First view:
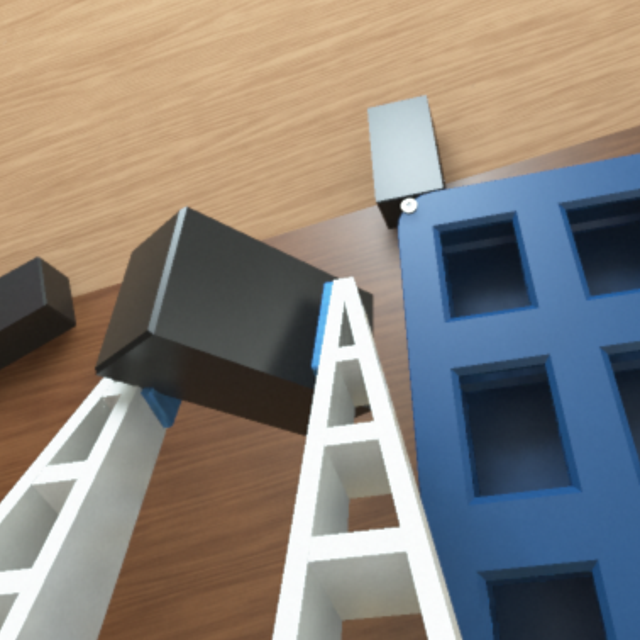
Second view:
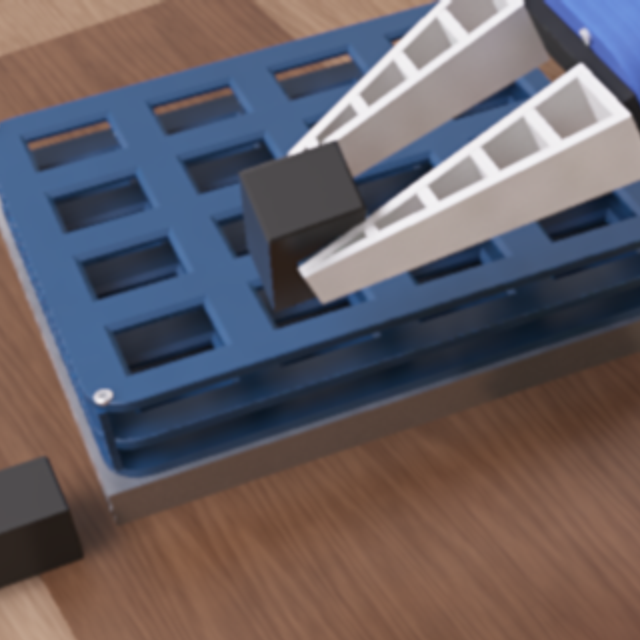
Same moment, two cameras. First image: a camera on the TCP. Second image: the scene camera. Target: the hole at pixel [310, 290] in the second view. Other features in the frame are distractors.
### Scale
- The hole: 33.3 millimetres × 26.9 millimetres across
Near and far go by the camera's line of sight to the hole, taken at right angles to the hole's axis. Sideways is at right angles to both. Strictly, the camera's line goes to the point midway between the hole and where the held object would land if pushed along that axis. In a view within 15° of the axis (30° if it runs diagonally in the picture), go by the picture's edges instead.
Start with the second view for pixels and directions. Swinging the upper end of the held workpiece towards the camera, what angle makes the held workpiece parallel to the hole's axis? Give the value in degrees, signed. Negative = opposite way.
-33
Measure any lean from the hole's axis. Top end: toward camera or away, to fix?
away
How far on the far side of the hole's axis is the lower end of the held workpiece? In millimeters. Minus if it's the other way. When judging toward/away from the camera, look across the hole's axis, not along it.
-39.4
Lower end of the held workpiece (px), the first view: (345, 365)
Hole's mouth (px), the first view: (511, 425)
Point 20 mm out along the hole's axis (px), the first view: (505, 405)
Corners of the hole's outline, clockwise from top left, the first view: (457, 374), (544, 361), (572, 484), (473, 496)
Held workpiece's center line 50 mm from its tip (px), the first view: (172, 298)
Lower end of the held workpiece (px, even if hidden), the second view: (305, 264)
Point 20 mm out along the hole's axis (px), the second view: (302, 243)
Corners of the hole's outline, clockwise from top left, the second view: (253, 283), (342, 255), (368, 297), (277, 325)
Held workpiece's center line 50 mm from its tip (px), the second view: (302, 200)
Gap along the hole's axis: 39.5 mm
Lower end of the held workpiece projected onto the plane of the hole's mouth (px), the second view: (321, 360)
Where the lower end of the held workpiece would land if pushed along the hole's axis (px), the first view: (381, 408)
